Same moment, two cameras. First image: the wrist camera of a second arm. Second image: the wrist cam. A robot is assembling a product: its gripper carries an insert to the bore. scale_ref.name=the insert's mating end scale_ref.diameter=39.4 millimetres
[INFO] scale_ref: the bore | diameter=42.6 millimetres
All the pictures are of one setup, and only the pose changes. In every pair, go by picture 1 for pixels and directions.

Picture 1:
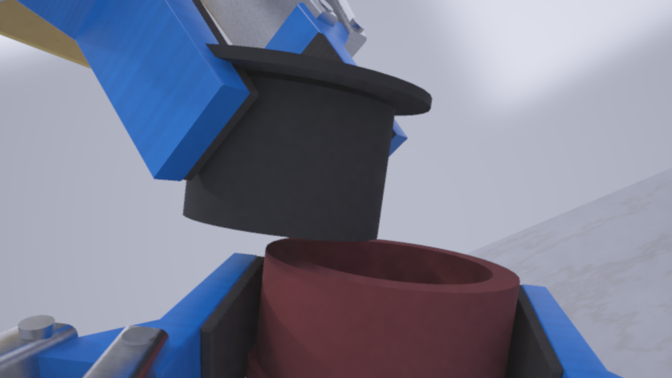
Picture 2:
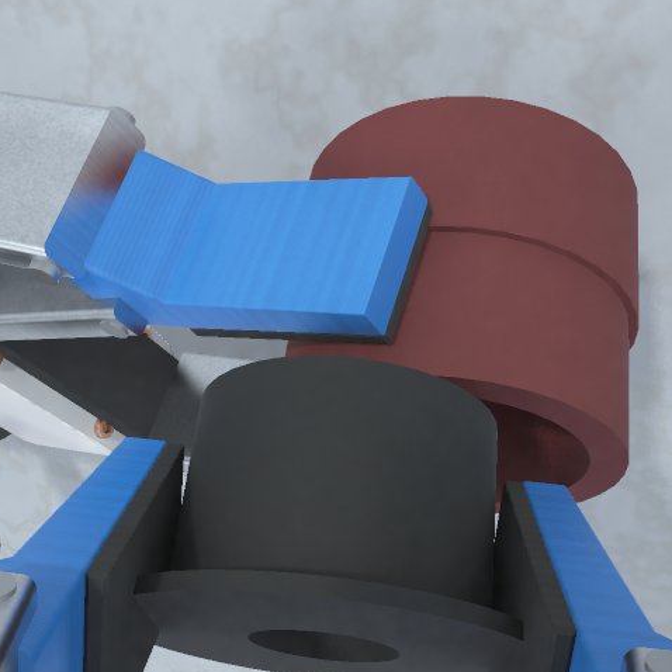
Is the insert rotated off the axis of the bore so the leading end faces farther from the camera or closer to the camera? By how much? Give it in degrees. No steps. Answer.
closer, 1.7 degrees
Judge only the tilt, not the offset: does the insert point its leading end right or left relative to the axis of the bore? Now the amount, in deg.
left, 1.1 degrees
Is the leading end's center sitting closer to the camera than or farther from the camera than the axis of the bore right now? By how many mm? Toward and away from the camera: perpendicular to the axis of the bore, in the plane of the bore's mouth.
closer, 1.5 mm
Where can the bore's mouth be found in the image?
x=392, y=258
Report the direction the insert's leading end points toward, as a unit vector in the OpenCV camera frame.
[-0.14, 0.99, 0.10]

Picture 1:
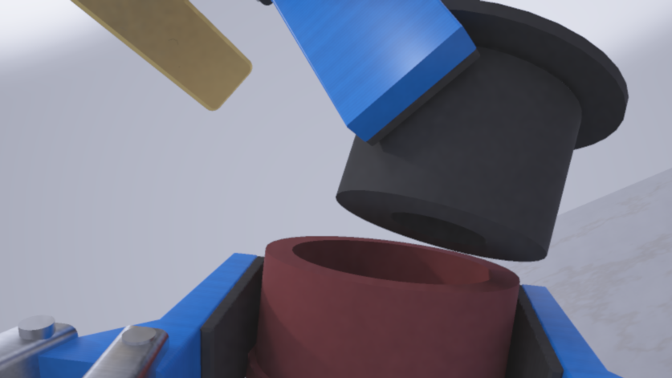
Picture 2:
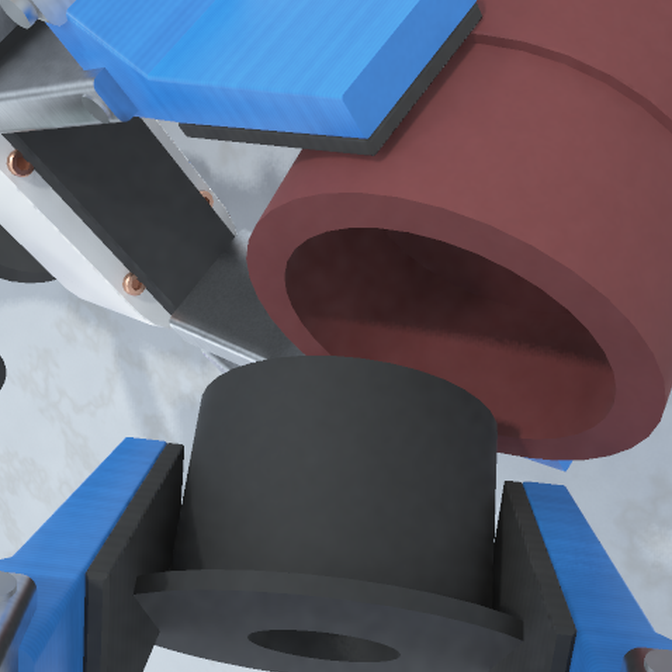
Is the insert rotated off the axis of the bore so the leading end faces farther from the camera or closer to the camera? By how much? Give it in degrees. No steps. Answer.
closer, 17.1 degrees
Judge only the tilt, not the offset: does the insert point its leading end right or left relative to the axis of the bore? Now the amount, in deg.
left, 8.7 degrees
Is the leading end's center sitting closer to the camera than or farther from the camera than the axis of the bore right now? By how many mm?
closer, 13.9 mm
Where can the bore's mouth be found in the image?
x=392, y=258
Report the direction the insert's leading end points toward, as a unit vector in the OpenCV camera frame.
[-0.29, 0.95, -0.15]

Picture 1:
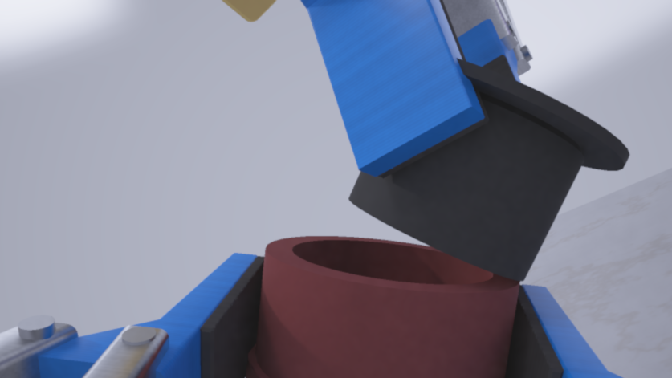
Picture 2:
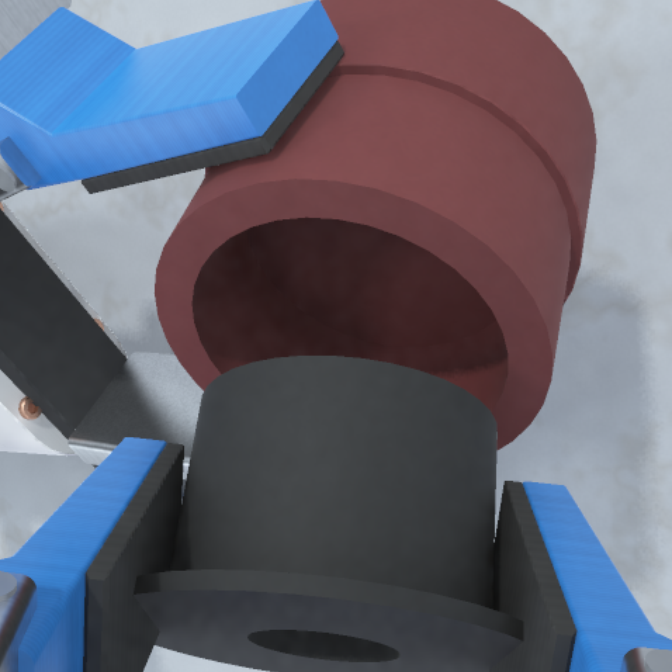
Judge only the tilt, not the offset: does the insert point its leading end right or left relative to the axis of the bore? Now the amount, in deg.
left, 17.3 degrees
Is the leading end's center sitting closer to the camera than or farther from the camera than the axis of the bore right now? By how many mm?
closer, 1.8 mm
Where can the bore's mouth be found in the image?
x=392, y=258
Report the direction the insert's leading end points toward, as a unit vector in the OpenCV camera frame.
[-0.41, 0.90, 0.12]
